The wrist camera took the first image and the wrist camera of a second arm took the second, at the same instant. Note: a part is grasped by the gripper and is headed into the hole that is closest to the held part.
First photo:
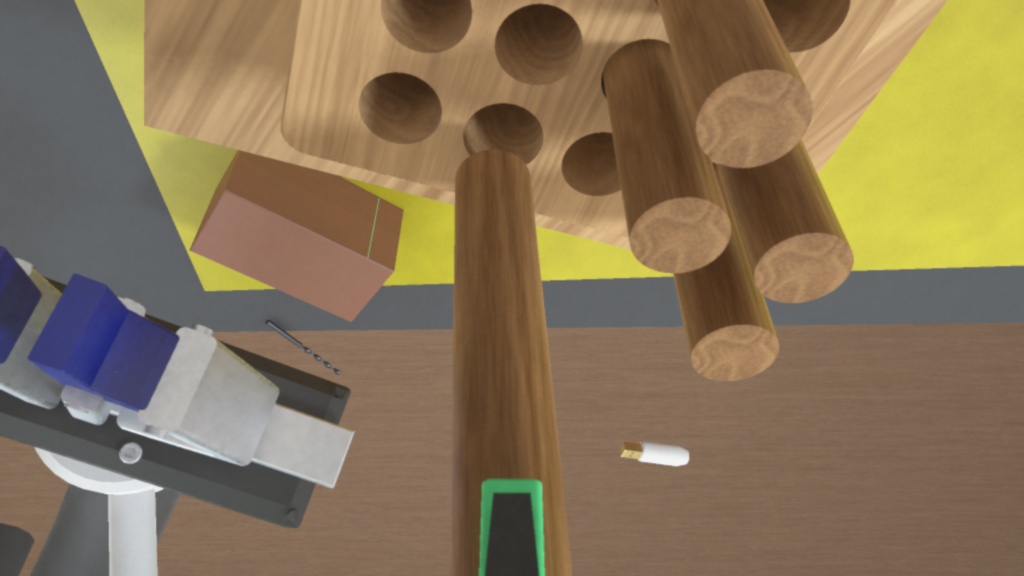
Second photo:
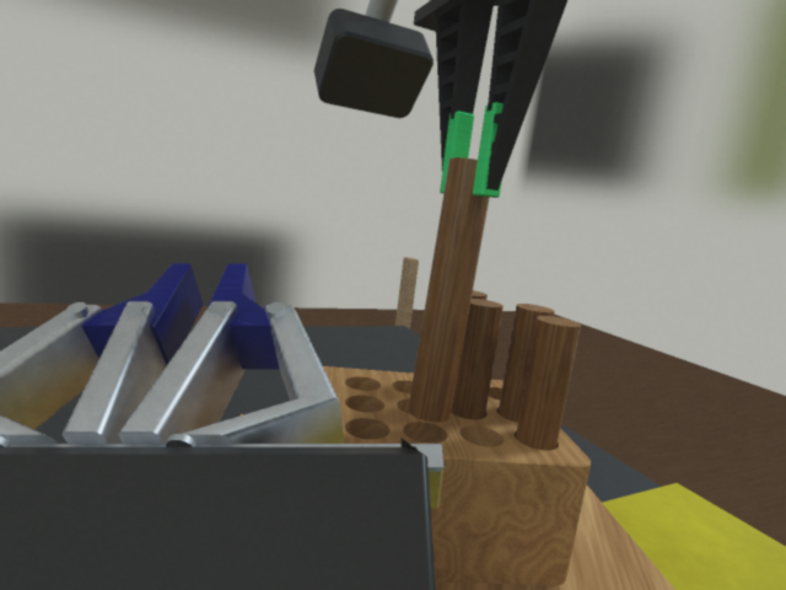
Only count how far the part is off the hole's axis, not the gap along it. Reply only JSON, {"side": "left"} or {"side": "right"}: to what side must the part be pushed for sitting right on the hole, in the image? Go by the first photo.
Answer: {"side": "right"}
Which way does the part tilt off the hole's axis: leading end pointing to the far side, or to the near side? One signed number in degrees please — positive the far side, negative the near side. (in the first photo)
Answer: 1.1
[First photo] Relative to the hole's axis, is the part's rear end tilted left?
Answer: No
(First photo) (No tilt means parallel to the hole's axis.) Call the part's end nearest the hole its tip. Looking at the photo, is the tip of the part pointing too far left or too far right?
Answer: It's pointing too far left.
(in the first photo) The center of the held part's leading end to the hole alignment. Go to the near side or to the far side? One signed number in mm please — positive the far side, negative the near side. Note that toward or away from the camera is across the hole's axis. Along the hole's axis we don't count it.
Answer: -4
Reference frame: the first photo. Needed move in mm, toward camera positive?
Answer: 4 mm
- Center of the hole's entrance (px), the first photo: (503, 138)
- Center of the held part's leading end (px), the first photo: (493, 181)
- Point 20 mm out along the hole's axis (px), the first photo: (502, 194)
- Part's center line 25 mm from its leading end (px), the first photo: (496, 259)
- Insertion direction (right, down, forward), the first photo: [0.00, -0.70, 0.71]
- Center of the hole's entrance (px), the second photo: (425, 432)
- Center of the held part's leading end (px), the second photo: (428, 413)
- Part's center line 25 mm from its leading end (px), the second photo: (439, 350)
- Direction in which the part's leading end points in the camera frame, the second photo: [-0.15, 0.98, 0.15]
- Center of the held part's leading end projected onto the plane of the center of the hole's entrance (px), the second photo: (425, 437)
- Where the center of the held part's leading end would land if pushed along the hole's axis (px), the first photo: (493, 153)
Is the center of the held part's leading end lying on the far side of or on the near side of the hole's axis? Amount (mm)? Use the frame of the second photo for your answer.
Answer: 5 mm to the near side
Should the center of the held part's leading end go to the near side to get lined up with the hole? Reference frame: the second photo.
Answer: No
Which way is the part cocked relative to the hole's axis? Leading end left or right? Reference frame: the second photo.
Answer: Left
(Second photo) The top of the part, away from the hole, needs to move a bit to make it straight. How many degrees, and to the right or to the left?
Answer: 1.7° to the left
